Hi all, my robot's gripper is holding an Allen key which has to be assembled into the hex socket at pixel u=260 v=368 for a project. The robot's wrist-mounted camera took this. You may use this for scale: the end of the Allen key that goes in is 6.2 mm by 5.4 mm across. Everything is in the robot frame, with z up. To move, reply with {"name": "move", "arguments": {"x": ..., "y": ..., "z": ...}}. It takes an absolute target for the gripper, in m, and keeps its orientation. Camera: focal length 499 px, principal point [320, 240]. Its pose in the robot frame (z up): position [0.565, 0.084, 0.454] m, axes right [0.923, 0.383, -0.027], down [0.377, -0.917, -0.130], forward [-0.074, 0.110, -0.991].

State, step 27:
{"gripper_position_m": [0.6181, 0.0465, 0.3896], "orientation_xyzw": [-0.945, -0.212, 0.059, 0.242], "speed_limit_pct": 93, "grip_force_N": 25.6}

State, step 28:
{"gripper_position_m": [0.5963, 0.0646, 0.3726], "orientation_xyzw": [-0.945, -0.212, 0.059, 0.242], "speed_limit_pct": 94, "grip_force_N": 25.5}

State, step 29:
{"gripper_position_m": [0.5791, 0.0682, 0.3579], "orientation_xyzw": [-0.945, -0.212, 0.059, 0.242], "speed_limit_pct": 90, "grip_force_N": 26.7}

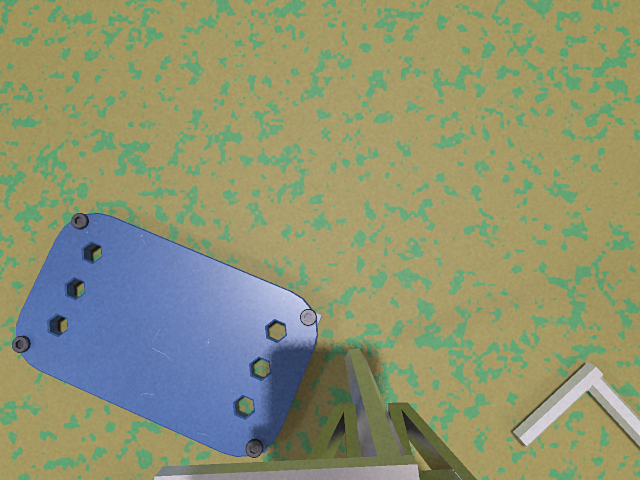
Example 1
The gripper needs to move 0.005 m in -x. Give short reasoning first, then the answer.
Now at [0.5791, 0.0682, 0.3579]
Move by [-0.0050, 0.0000, 0.0000]
x: 0.5791 - 0.0050 = 0.5741
y: 0.0682 + 0.0000 = 0.0682
z: 0.3579 + 0.0000 = 0.3579
So: {"name": "move", "arguments": {"x": 0.5741, "y": 0.0682, "z": 0.3579}}
